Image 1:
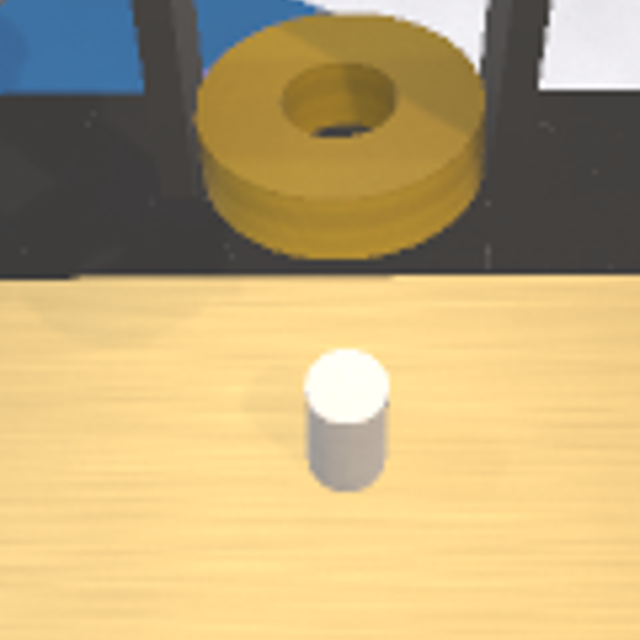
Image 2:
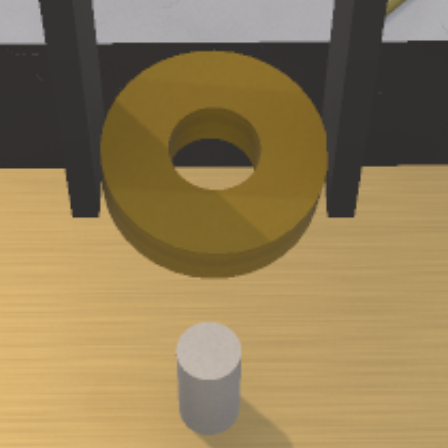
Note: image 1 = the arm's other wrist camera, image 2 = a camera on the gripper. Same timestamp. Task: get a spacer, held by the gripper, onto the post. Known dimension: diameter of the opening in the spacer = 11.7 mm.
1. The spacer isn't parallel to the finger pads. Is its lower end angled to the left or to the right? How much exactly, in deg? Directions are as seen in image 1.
Right, 3 degrees
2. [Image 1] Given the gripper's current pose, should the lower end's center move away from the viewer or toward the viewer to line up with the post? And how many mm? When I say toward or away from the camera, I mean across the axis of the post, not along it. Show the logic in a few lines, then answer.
Image 1: lower end at x=343, y=161, post at x=347, y=385
Image 2: lower end at x=211, y=177, post at x=208, y=350
Let g be the gap along the axis, d the offset away from image 1's camera, and s the offset to the right in image 1
s ≈ -0.5 mm
In image 1 it looks 22.9 mm out along the axis: 0.47 g + 0.88 d = 22.9
In image 2 it looks 22.6 mm out along the axis: 0.48 g - 0.87 d + 0.01 s = 22.6
Solving: g = 47.9 mm, d = 0.4 mm
Final answer: Toward, 0.4 mm
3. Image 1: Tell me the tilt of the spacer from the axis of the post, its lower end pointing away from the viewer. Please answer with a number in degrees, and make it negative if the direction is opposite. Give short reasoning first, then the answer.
If it were straight, the spacer would be seen about 36° from end-on
It's seen about 48° from end-on
Its tail end leans 48 - 36 = 12° away from the viewer, so its lower end points toward the viewer
Final answer: -12
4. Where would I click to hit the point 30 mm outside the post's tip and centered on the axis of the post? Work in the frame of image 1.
x=347, y=257
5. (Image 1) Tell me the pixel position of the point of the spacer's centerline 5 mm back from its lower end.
x=341, y=125
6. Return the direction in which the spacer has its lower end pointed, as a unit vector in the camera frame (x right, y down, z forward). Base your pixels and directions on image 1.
[0.05, 0.77, 0.64]
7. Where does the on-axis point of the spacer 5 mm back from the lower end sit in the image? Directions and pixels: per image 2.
x=213, y=160
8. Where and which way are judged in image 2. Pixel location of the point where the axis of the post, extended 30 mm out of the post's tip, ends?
x=208, y=247
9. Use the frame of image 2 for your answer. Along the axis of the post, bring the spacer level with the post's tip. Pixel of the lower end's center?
x=211, y=353
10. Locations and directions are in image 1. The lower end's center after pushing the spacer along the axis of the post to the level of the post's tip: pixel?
x=343, y=382
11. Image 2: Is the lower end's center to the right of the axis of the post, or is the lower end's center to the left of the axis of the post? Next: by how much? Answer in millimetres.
Right, 0.5 mm
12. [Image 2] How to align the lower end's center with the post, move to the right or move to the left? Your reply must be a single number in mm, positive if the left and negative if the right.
0.5
